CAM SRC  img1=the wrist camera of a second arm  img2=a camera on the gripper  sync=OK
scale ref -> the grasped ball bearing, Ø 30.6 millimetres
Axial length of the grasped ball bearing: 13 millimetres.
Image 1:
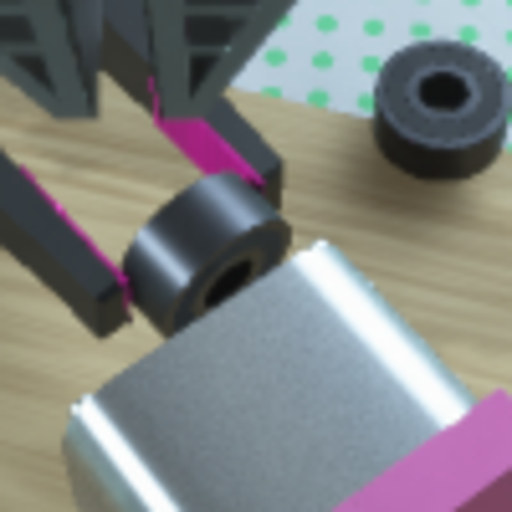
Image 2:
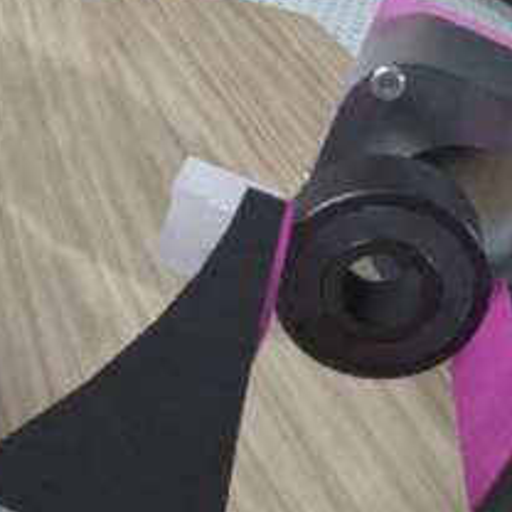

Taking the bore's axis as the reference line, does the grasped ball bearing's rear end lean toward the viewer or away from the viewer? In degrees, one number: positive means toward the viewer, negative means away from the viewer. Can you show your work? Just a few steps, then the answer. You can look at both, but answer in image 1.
Leading end at (228, 283)
10 mm back along its center line: (193, 246)
If it were straight, that would be at (196, 245)
The difference has a component of 1.5 px toward the viewer
At about 2.46 px/mm, that's 1.5 / 2.46 = 0.6 mm
Its rear end leans asin(0.6 / 10) = 3° that way, so its leading end points away from the viewer
Final answer: 3
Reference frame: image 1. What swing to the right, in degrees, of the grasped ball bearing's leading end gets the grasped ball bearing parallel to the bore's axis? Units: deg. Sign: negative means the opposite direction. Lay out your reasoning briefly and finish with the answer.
Leading end at (228, 283)
10 mm back along its center line: (193, 246)
If it were straight, that would be at (196, 245)
The difference has a component of 2.7 px to the left
At about 5.48 px/mm, that's 2.7 / 5.48 = 0.5 mm
Its rear end leans asin(0.5 / 10) = 3° that way, so its leading end points to the right
Final answer: -3
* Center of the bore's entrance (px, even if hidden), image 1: (222, 380)
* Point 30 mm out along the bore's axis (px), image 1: (124, 261)
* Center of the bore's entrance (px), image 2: (455, 231)
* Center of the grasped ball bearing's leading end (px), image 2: (380, 247)
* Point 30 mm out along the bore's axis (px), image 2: (457, 330)
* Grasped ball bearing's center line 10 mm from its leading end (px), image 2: (381, 280)
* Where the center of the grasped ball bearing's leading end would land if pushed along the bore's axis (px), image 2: (387, 205)
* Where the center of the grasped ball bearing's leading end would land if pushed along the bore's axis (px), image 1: (279, 342)
